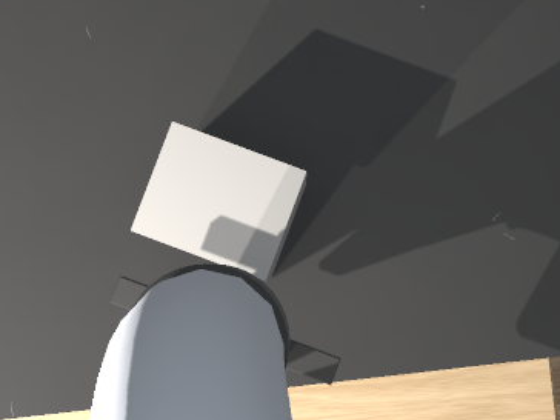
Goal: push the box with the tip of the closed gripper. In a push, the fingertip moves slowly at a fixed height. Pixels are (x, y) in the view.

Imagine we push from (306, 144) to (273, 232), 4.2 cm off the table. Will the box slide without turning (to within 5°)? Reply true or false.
false
